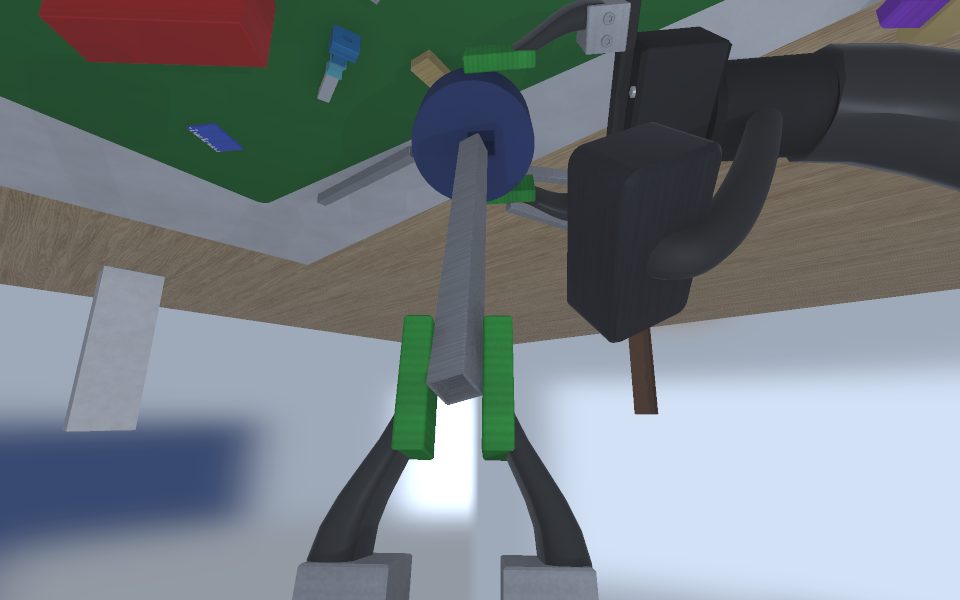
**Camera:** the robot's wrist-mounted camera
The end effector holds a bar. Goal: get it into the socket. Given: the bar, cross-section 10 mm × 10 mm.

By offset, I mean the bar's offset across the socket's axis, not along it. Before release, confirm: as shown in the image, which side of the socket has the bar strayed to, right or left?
Left
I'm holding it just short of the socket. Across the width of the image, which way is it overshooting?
To the left.
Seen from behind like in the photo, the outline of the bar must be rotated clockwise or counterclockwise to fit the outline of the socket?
clockwise
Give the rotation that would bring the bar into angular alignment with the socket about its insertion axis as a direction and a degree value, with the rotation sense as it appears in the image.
clockwise 22 deg
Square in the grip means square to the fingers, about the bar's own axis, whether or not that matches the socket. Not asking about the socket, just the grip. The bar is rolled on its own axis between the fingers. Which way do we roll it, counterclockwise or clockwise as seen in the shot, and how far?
Clockwise, 26°
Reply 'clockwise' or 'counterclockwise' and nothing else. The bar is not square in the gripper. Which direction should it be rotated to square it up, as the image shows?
clockwise
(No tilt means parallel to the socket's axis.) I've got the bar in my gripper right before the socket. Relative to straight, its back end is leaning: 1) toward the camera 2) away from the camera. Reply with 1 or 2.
2
